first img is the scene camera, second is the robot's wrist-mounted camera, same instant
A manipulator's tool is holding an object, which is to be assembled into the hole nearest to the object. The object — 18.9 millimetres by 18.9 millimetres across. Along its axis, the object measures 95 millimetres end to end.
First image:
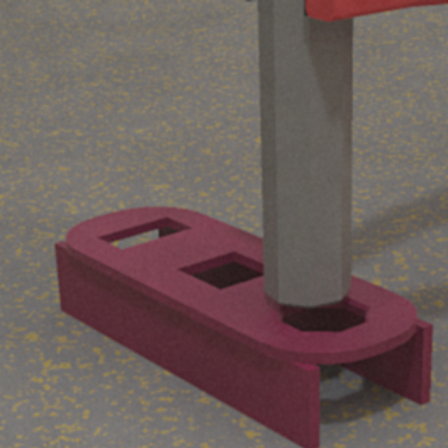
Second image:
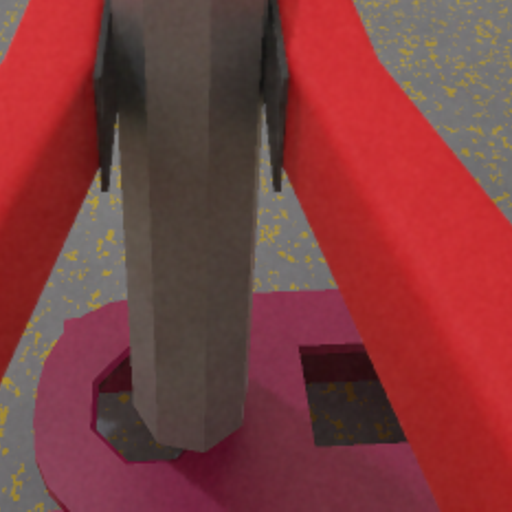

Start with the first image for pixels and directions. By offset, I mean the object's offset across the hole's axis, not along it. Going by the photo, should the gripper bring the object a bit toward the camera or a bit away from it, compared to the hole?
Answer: A bit toward the camera, 6.1 mm.
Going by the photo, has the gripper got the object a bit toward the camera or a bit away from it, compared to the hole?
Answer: A bit away from the camera, 6.1 mm.
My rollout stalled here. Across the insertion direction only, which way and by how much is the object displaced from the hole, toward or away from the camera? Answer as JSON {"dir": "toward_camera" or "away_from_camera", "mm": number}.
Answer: {"dir": "away_from_camera", "mm": 6.1}
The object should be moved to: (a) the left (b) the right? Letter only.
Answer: b
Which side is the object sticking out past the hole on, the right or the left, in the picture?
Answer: left
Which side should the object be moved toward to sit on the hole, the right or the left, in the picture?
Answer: right
